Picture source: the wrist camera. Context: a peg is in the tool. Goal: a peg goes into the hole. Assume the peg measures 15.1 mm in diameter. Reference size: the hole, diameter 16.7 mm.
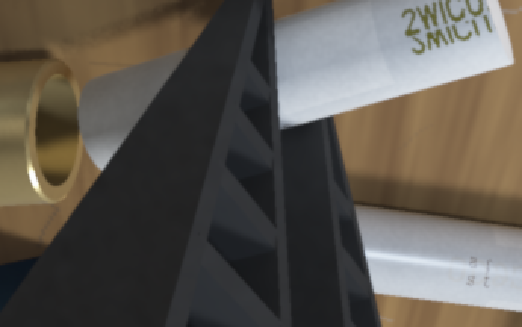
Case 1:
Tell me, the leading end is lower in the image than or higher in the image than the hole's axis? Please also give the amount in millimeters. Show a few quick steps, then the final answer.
Leading end at (108, 125), hole at (58, 129)
Gap along the axis ≈ 7.9 mm
Pushed straight in, it lands at (58, 128)
Its miss has a component of 1.1 px toward the top of the picture
Scale that way ≈ 6.72 px/mm
Offset = 1.1 / 6.72 = 0.2 mm
Final answer: higher, 0.2 mm
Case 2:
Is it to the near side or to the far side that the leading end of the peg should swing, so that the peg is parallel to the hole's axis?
near side
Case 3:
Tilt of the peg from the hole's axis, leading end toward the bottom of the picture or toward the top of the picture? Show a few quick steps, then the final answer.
Leading end at (108, 125)
50 mm back along its center line: (419, 31)
If it were straight, that would be at (439, 104)
The difference has a component of 70.3 px toward the top of the picture
At about 7.13 px/mm, that's 70.3 / 7.13 = 9.9 mm
Its rear end leans asin(9.9 / 50) = 11° that way, so its leading end points toward the bottom of the picture
Final answer: down
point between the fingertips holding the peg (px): (282, 33)
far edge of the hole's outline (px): (79, 128)
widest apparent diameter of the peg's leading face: 100 px
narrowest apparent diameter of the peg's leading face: 55 px
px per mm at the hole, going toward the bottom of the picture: 6.7
